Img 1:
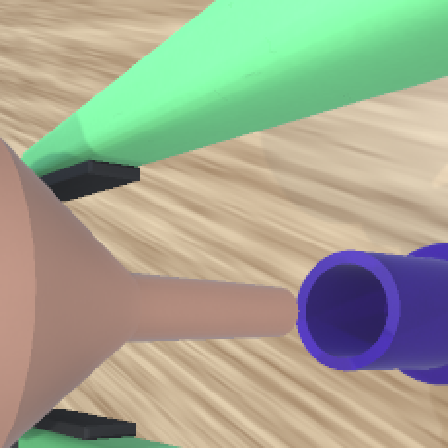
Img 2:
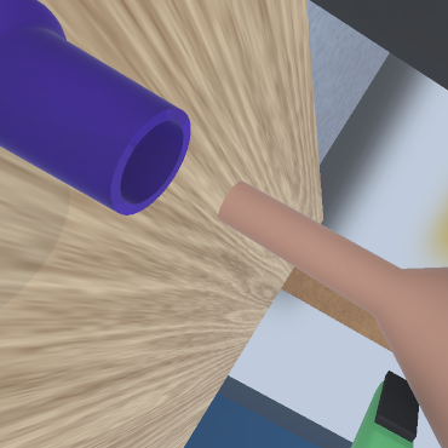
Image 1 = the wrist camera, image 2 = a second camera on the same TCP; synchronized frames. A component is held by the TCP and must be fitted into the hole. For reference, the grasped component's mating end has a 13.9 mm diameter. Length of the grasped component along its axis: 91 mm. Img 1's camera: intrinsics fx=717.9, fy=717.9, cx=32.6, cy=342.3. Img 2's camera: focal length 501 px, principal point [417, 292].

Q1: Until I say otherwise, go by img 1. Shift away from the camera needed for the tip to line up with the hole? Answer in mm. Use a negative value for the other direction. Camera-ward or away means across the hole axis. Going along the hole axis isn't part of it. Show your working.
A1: Img 1: tip at [278, 312], hole at [344, 310]
Img 2: tip at [231, 200], hole at [153, 163]
Let g be the gap along the axis, d the offset away from img 1's camera, and s the offset downward in img 1
s ≈ 0.8 mm
In img 1 it looks 13.6 mm out along the axis: 0.6 g + 0.8 d = 13.6
In img 2 it looks 18.1 mm out along the axis: 0.92 g + 0.38 d - 0.11 s = 18.1
Solving: g = 18.5 mm, d = 3.1 mm
=> -3.1
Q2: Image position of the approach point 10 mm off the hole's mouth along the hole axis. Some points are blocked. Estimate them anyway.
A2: [315, 309]
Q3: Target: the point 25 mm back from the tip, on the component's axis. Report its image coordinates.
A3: [194, 309]
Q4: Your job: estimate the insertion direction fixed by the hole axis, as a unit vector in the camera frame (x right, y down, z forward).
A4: [0.87, 0.00, 0.49]
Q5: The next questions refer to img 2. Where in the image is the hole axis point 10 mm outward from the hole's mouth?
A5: [192, 185]
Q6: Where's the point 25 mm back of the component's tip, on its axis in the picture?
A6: [321, 253]
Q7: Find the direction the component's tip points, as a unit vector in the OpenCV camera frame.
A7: [-0.85, -0.51, -0.12]
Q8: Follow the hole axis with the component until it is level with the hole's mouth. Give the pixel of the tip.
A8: [161, 159]
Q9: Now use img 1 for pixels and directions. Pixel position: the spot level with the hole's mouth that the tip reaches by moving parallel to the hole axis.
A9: [333, 313]
